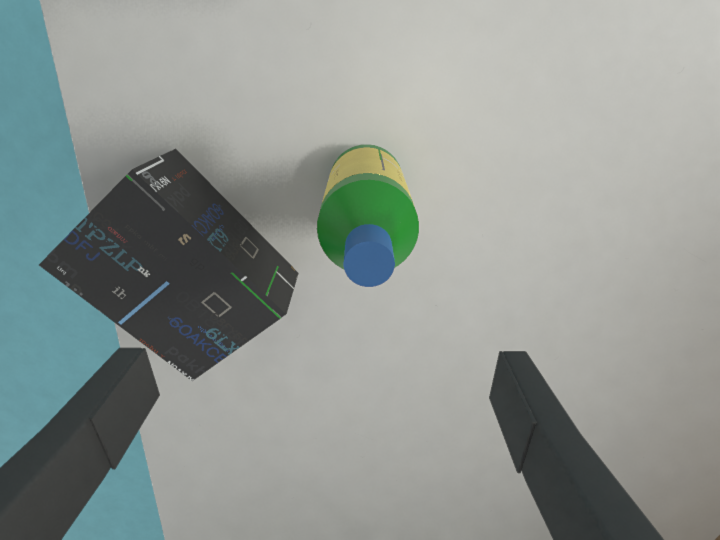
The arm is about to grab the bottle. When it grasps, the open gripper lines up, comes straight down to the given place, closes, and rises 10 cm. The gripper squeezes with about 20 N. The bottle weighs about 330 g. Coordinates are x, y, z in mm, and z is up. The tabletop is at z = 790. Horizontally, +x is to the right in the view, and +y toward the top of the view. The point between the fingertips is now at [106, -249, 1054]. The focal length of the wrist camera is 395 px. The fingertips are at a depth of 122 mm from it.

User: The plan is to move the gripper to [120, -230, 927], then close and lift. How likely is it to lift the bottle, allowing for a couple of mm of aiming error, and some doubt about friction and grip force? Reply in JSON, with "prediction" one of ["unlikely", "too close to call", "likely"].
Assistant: {"prediction": "unlikely"}

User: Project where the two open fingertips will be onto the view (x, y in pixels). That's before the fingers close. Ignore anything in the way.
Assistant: [274, 190] and [459, 192]

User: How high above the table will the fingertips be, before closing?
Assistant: 137 mm

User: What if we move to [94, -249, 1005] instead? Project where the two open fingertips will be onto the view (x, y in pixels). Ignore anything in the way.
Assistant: [181, 290] and [432, 292]

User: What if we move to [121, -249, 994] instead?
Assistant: [251, 277] and [488, 279]
